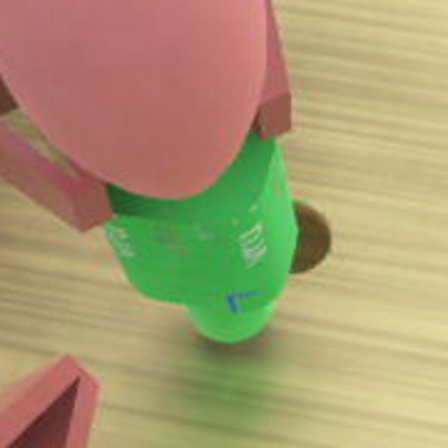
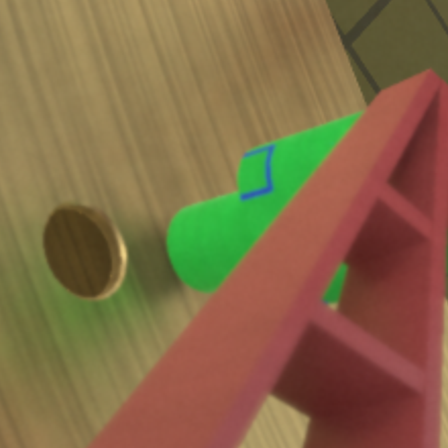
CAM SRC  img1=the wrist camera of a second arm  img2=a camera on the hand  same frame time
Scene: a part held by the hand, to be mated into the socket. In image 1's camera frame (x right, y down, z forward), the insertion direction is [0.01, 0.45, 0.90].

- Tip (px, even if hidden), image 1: (231, 304)
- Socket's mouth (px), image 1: (289, 236)
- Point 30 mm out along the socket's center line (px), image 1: (281, 93)
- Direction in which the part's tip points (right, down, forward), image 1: [0.10, 0.39, 0.91]
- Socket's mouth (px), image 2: (85, 250)
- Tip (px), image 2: (197, 250)
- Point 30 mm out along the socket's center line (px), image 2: (263, 175)
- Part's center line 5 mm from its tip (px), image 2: (227, 242)
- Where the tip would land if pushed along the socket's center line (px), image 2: (177, 257)
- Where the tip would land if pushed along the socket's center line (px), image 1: (233, 318)

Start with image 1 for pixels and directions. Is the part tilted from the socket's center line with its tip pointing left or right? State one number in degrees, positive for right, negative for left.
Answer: 5

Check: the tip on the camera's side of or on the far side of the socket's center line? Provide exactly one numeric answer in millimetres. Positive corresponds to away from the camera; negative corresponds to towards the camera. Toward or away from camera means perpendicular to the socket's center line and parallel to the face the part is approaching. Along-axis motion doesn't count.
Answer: -11.5

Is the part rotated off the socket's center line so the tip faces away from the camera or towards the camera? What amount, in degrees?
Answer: Away, 3°

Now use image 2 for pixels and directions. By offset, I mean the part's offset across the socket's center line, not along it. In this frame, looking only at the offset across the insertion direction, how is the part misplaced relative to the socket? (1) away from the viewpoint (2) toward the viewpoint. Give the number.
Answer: 1

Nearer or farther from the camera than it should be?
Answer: farther

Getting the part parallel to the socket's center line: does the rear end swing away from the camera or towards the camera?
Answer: Towards

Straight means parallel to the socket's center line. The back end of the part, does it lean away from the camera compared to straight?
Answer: Yes
